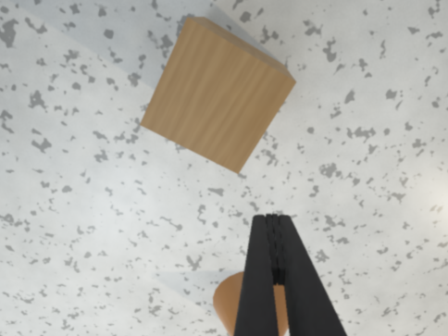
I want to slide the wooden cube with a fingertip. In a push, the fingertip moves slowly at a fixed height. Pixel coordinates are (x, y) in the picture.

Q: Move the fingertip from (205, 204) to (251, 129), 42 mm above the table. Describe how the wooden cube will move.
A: It slides, and turns counterclockwise by about 30° (seen from above).
